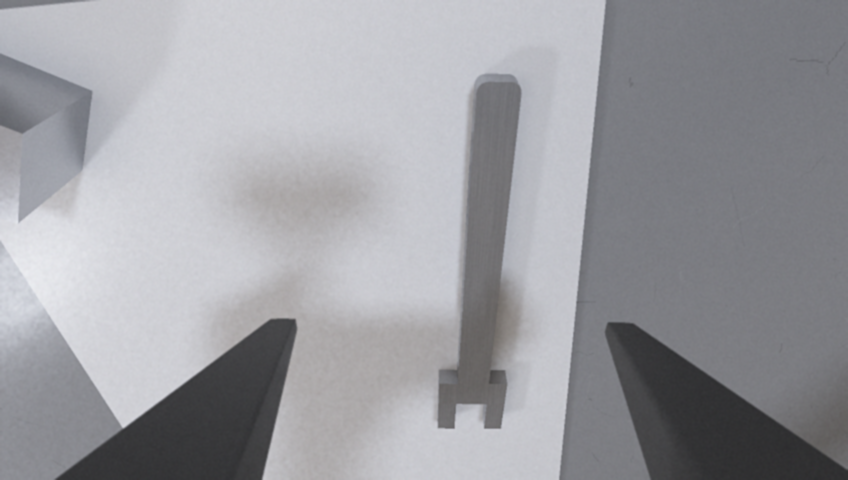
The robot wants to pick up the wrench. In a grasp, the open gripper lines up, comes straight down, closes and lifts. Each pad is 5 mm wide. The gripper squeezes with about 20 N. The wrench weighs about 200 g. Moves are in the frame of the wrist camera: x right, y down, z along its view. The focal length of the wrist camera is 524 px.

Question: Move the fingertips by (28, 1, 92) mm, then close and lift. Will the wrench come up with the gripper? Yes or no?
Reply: Yes
